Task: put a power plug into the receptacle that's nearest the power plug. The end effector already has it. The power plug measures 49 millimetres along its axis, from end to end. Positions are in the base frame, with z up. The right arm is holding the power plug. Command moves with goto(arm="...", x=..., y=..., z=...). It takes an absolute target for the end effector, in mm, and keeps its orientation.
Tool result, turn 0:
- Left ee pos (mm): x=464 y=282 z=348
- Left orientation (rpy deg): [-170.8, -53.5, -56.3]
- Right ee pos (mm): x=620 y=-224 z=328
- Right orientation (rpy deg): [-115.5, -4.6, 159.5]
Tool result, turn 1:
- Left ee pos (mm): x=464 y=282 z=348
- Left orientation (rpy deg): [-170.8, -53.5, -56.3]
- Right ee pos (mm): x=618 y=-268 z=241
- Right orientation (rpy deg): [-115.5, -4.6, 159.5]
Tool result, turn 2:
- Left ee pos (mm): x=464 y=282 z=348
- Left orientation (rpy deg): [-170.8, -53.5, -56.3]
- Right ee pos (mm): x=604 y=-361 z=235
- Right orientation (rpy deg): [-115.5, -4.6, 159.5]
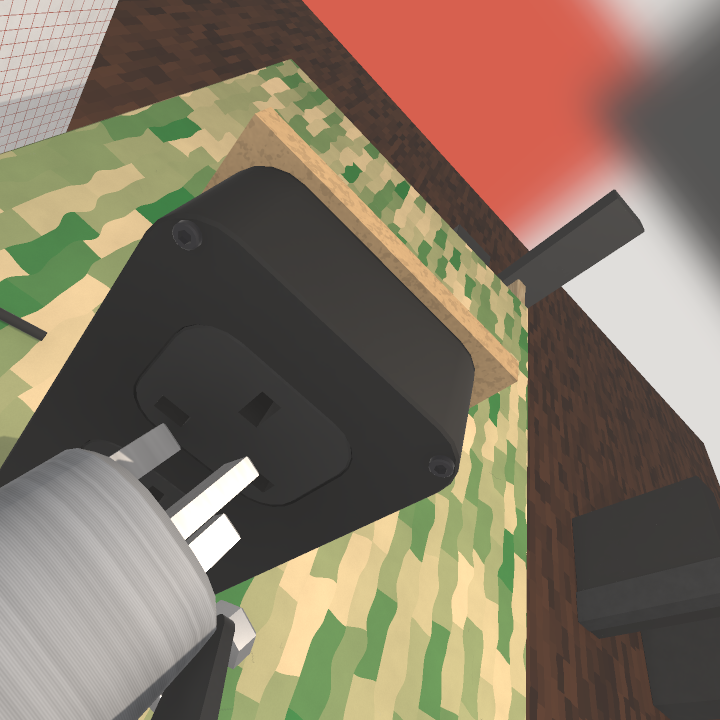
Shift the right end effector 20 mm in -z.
goto(arm="right", x=604, y=-361, z=215)
